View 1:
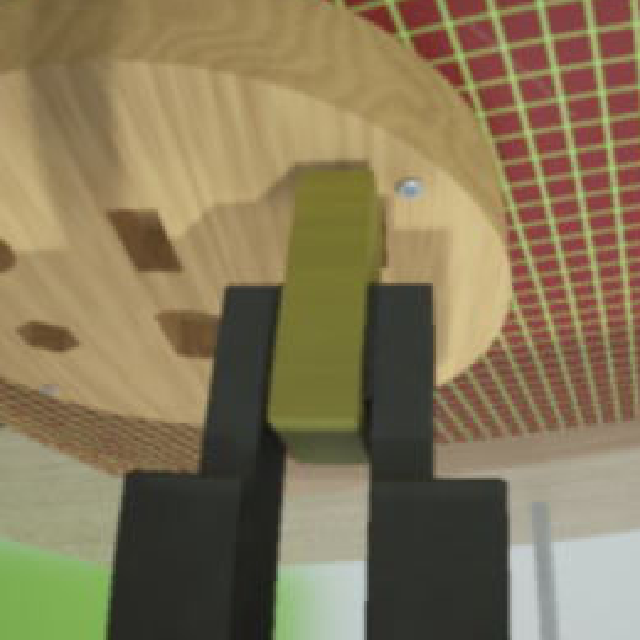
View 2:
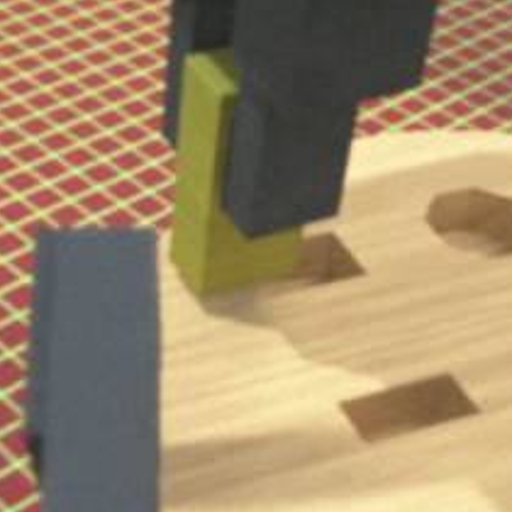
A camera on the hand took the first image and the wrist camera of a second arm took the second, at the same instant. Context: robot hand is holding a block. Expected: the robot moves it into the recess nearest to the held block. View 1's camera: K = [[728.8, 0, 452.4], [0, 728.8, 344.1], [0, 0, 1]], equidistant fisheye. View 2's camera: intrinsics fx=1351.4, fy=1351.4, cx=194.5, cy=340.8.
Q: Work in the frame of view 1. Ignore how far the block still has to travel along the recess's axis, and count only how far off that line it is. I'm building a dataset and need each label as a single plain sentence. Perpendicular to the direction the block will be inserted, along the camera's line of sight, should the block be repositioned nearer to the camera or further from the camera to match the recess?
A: It should be repositioned further from the camera.

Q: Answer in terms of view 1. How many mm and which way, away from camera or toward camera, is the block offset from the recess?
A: 16 mm toward the camera.

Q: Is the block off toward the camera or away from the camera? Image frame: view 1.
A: toward the camera

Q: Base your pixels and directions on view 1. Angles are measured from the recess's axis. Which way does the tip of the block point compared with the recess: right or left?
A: Right

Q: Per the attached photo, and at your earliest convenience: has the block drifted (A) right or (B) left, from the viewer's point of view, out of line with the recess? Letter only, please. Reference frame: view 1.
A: B

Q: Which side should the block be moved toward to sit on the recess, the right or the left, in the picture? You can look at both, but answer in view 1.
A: right

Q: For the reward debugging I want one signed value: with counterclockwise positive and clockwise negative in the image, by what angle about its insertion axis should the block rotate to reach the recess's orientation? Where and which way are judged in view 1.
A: -4°
